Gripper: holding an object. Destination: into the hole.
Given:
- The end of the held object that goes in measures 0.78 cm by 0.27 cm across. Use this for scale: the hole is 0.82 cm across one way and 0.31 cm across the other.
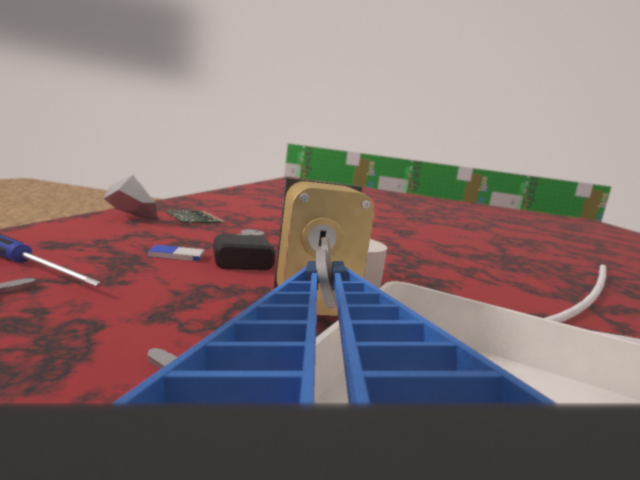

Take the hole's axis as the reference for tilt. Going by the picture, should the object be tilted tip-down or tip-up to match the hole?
tip-down

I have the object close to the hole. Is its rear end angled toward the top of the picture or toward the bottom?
Bottom

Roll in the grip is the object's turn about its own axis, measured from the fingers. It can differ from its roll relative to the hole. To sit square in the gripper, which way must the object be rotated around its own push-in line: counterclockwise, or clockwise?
It must be rotated clockwise, by 13 degrees.

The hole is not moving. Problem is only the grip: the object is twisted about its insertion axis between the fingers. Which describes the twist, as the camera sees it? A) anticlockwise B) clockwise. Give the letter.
A

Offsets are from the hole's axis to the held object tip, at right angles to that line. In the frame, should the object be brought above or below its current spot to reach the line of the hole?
Below

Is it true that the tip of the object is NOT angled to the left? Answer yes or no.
yes

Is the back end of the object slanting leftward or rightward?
It slants leftward.

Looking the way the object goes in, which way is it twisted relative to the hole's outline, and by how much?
Counterclockwise, 22°

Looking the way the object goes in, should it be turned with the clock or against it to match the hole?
With it

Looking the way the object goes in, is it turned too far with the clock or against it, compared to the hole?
Against it
